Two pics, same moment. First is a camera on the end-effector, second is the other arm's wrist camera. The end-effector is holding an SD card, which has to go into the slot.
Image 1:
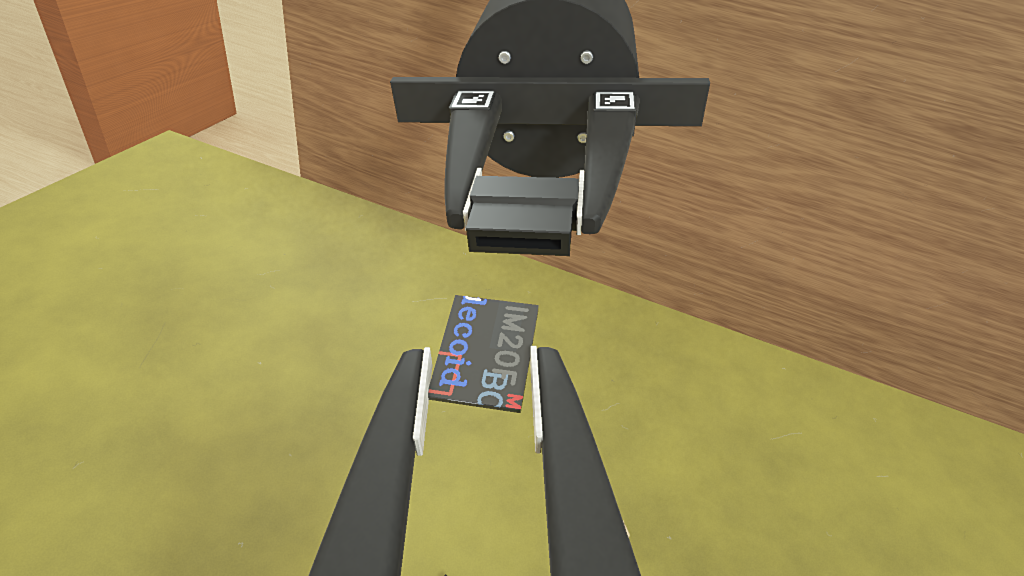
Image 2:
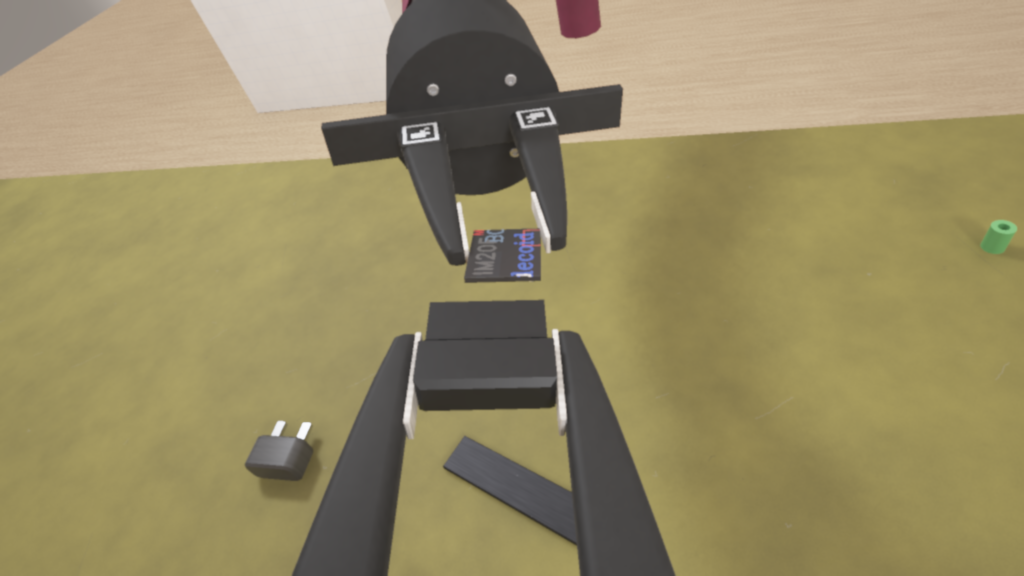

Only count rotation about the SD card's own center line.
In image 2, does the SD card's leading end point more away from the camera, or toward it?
toward

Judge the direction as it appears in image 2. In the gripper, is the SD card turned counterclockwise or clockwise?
clockwise

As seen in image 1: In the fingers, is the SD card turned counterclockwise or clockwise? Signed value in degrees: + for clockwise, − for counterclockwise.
-1.8

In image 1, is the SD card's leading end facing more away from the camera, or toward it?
away
